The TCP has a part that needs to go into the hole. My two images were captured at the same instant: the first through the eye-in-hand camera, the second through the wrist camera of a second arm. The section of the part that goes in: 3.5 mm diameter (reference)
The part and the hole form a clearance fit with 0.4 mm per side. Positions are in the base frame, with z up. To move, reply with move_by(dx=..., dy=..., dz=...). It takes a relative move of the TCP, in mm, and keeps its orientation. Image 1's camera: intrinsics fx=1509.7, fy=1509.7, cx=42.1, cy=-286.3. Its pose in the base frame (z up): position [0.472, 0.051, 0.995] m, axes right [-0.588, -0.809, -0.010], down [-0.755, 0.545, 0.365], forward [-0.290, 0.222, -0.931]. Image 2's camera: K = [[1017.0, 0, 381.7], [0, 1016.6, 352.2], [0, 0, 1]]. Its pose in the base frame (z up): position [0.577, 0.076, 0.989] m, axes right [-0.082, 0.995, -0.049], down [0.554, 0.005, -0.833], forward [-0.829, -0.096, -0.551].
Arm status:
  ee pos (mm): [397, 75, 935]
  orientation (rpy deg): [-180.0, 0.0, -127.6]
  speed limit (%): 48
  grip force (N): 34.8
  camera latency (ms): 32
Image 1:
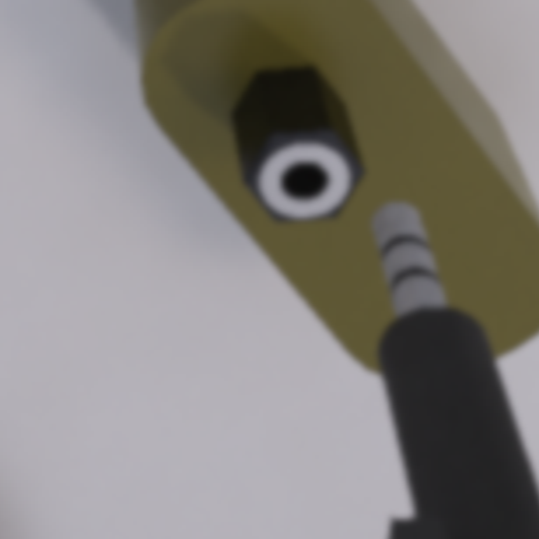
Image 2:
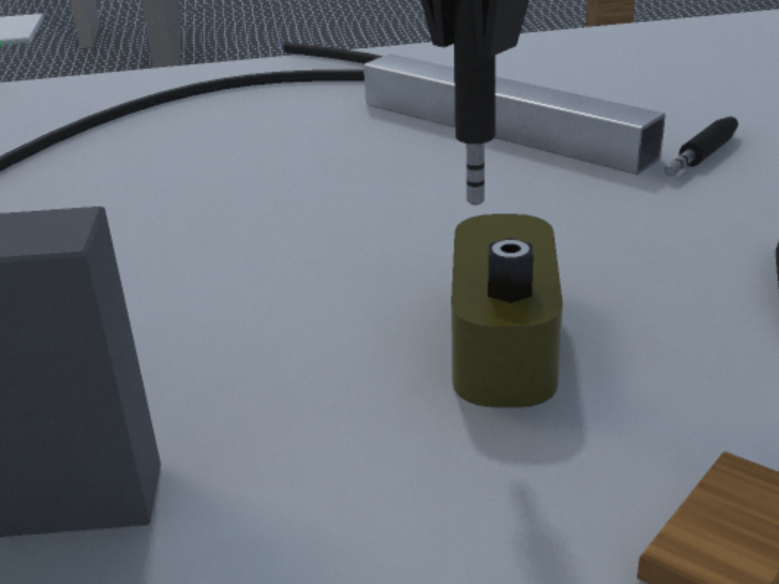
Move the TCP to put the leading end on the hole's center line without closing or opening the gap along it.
move_by(dx=-2, dy=7, dz=0)

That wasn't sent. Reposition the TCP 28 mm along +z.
move_by(dx=0, dy=0, dz=28)
